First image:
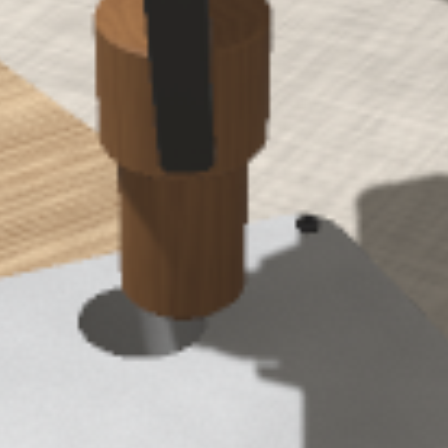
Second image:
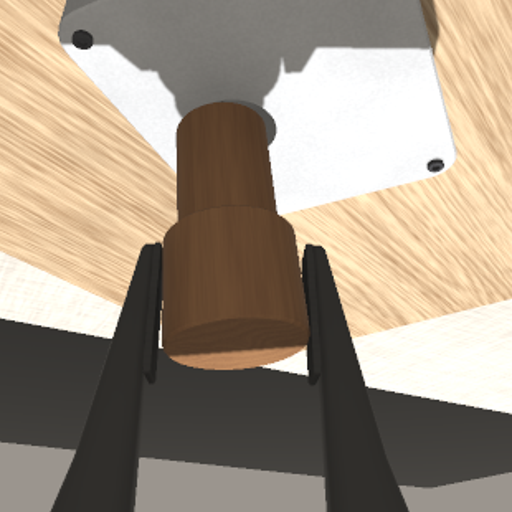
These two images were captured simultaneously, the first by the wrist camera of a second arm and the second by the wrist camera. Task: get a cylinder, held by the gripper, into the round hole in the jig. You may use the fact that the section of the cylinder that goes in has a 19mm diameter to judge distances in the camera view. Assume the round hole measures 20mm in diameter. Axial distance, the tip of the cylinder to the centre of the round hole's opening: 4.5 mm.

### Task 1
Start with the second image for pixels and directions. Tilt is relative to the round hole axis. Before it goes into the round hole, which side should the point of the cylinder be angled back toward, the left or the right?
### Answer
It should be angled back toward the right.

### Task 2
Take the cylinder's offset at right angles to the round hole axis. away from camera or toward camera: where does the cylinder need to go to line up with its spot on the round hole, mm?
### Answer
away from camera, 6 mm
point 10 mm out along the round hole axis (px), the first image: x=142, y=265

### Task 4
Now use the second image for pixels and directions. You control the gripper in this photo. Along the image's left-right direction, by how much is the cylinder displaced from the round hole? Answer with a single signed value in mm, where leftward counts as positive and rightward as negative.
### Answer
+3 mm
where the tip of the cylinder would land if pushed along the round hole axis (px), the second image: x=221, y=112
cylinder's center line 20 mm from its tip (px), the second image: x=226, y=204
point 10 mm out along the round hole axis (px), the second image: x=232, y=165
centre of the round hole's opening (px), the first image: x=142, y=320
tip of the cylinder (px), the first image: x=183, y=288
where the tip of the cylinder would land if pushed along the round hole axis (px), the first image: x=182, y=312
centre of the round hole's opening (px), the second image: x=232, y=131
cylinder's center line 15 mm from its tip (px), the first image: x=182, y=208
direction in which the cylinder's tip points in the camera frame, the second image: [-0.07, -0.81, 0.58]
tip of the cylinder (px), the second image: x=220, y=127

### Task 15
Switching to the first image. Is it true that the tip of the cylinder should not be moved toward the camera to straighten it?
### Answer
No
